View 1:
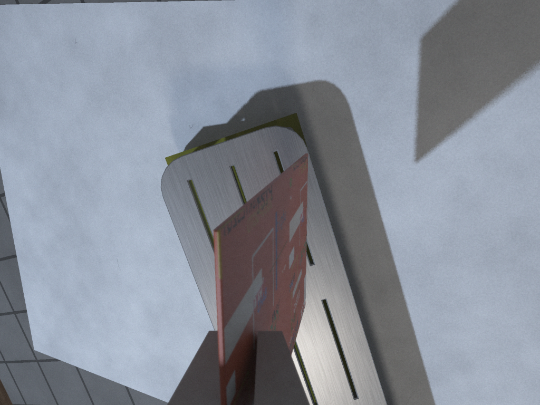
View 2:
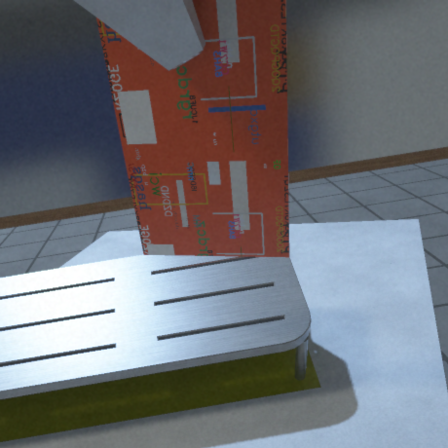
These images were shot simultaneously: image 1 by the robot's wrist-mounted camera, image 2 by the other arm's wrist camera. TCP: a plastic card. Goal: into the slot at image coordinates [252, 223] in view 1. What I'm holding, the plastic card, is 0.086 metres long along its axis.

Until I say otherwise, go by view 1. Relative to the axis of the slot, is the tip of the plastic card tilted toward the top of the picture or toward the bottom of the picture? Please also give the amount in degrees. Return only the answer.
up, 3°

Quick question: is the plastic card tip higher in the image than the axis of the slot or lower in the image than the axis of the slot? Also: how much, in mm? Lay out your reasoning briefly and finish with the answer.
Tip at (305, 232), slot at (252, 223)
Gap along the axis ≈ 43.5 mm
Pushed straight in, it lands at (298, 207)
Its miss has a component of 15.5 px toward the top of the picture
Scale that way ≈ 2.16 px/mm
Offset = 15.5 / 2.16 = 7.2 mm
Final answer: higher, 7.2 mm

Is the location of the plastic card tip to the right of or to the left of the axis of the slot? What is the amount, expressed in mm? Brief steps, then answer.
Tip at (305, 232), slot at (252, 223)
Gap along the axis ≈ 43.5 mm
Pushed straight in, it lands at (298, 207)
Its miss has a component of 45.7 px to the right
Scale that way ≈ 2.21 px/mm
Offset = 45.7 / 2.21 = 20.7 mm
Final answer: right, 20.7 mm

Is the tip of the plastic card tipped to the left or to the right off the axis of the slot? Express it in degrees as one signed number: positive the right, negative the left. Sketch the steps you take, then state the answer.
Tip at (305, 232)
50 mm back along its center line: (276, 298)
If it were straight, that would be at (323, 290)
The difference has a component of 46.7 px to the left
At about 4.53 px/mm, that's 46.7 / 4.53 = 10.3 mm
Its rear end leans asin(10.3 / 50) = 12° that way, so its tip points to the right
Final answer: 12

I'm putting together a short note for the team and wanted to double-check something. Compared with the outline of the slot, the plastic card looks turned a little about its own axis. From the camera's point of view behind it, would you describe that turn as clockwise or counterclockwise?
Clockwise

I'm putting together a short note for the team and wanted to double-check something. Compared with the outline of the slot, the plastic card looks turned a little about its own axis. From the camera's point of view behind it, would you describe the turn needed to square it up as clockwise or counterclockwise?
Counterclockwise
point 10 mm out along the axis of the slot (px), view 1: (250, 228)
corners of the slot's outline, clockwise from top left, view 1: (231, 168), (234, 167), (272, 275), (268, 276)
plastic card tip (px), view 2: (214, 255)
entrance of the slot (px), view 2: (214, 293)
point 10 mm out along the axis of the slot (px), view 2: (212, 278)
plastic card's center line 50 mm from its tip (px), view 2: (199, 116)
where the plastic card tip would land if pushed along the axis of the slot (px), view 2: (222, 330)
